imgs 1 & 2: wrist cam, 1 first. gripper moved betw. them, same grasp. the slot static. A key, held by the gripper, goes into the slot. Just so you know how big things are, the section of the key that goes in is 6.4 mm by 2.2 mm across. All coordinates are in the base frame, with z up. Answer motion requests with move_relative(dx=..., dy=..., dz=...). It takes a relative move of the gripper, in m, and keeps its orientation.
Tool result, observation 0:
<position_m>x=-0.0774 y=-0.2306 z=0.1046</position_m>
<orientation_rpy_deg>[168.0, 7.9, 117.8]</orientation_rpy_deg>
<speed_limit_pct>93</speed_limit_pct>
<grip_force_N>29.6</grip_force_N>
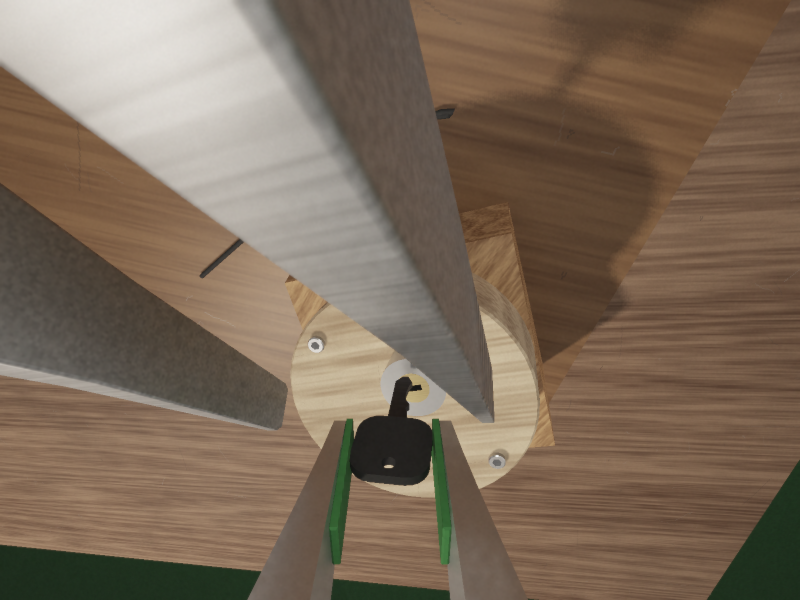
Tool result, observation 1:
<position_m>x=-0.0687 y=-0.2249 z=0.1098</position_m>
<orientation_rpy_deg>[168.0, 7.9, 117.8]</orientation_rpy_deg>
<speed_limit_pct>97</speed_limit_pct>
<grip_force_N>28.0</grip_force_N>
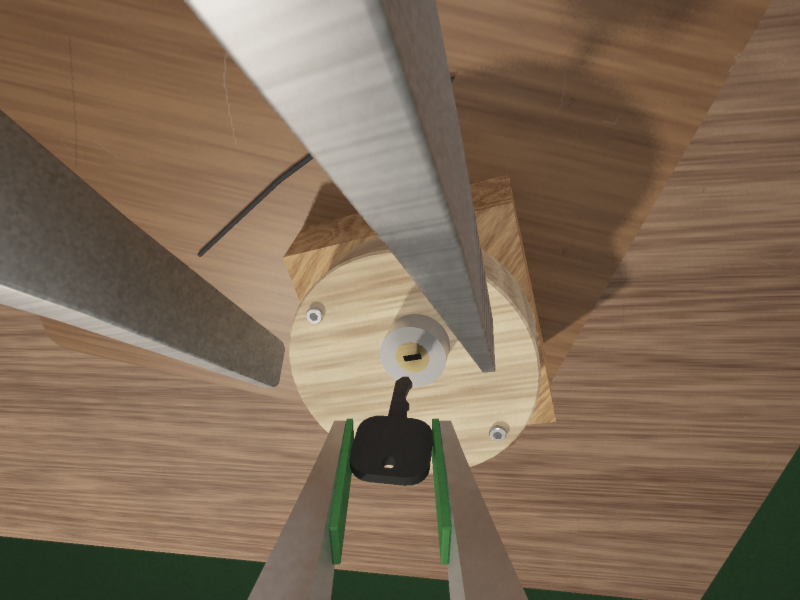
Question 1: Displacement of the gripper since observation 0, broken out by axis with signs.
x=0.0087 y=0.0057 z=0.0052

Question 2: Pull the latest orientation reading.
[168.0, 7.9, 117.8]
